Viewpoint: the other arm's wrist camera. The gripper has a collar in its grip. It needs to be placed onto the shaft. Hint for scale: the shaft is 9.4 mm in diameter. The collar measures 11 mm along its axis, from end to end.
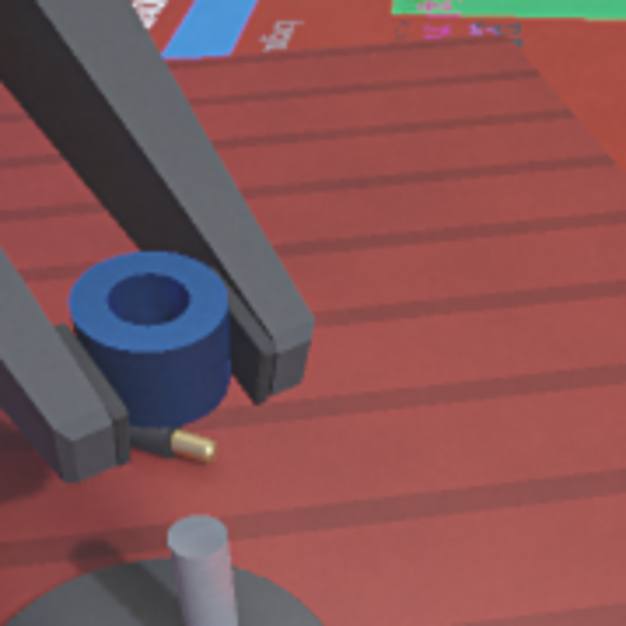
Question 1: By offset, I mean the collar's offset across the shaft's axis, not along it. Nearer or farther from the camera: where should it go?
nearer
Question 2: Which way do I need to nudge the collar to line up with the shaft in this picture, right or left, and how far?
Right, 2 mm
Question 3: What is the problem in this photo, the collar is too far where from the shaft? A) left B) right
A
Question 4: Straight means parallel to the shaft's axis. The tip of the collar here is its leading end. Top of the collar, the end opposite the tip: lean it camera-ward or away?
Away
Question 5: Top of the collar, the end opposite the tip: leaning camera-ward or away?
Camera-ward
